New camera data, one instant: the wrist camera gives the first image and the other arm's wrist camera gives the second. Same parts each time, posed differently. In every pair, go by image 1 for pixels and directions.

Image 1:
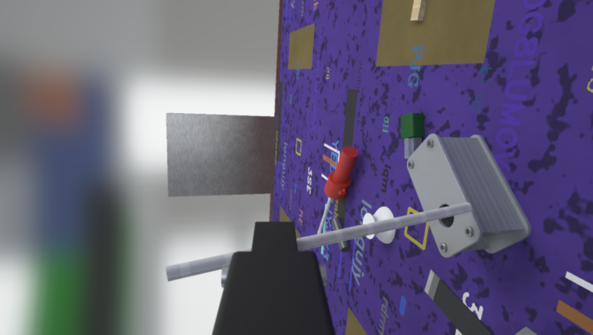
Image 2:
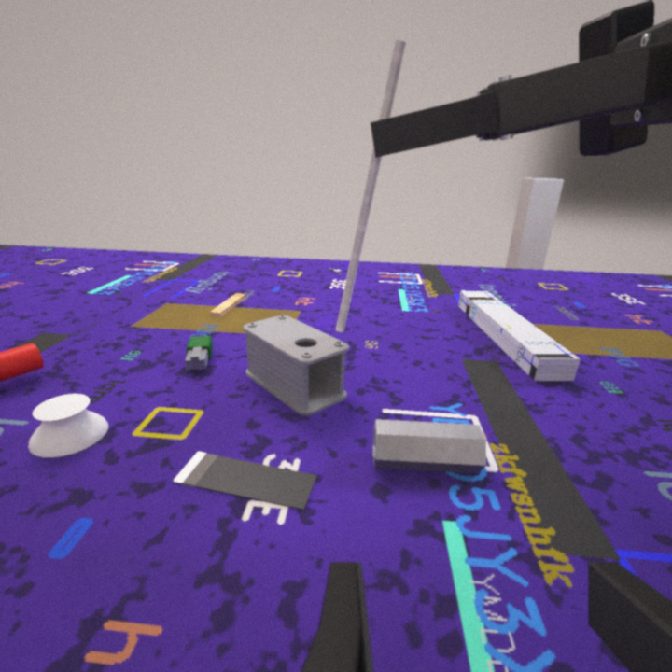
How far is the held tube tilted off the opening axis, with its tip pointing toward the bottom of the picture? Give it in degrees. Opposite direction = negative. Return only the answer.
-7

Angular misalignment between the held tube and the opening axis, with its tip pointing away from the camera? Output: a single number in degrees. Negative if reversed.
7

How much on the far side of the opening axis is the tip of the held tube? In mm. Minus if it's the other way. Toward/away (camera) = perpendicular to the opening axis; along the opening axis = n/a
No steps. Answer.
-20.8
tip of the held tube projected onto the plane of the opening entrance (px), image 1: (474, 207)

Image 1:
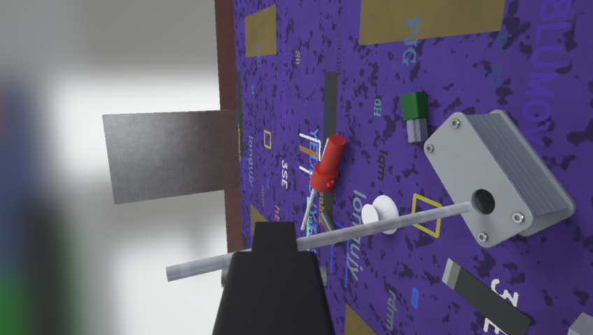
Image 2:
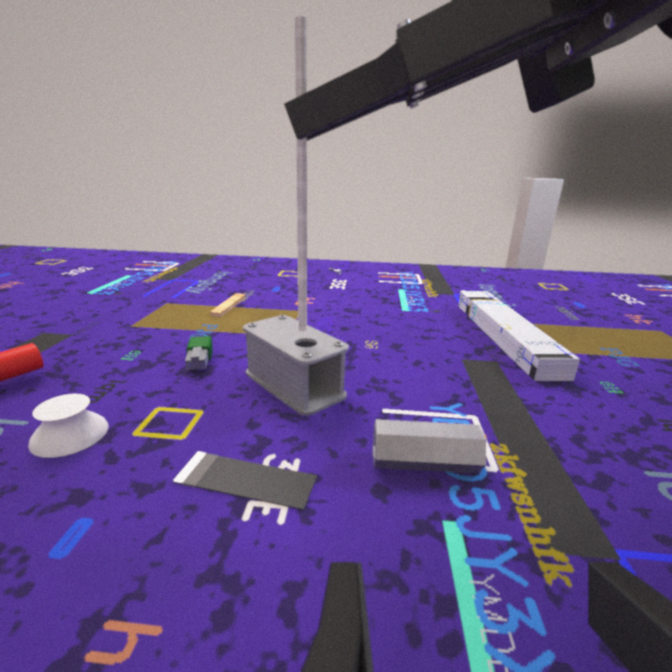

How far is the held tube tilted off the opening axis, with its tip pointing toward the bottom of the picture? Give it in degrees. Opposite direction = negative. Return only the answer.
0

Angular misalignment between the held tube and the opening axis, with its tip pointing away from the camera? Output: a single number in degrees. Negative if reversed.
0

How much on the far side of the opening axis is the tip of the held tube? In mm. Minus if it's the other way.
2.0
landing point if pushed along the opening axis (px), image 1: (479, 204)

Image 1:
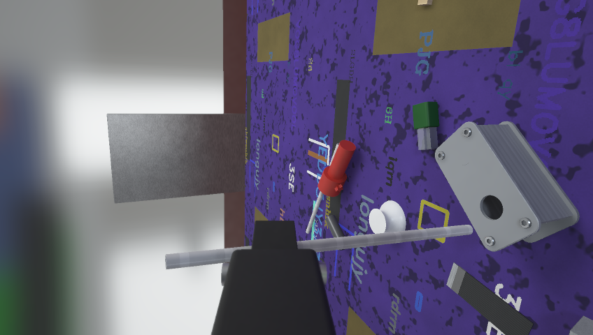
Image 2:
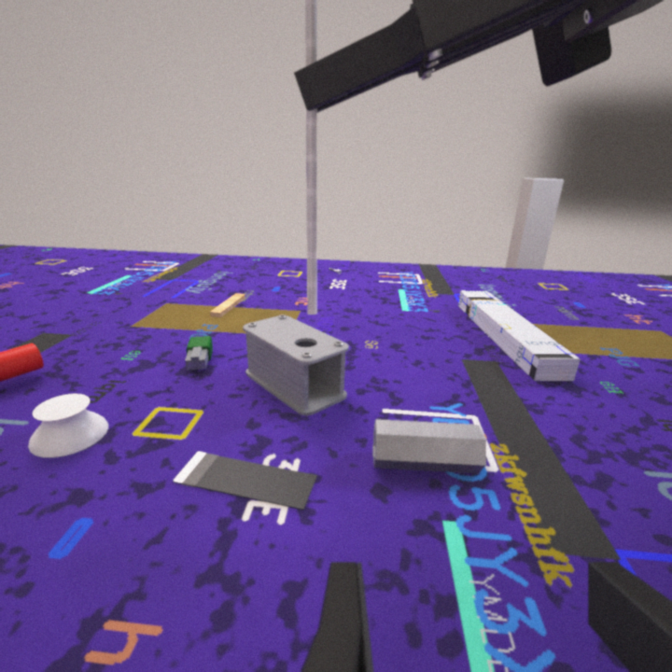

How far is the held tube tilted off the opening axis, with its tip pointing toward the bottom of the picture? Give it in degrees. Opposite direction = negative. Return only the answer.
3

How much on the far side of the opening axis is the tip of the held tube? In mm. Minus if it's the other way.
-0.1
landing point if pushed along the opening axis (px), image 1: (496, 224)
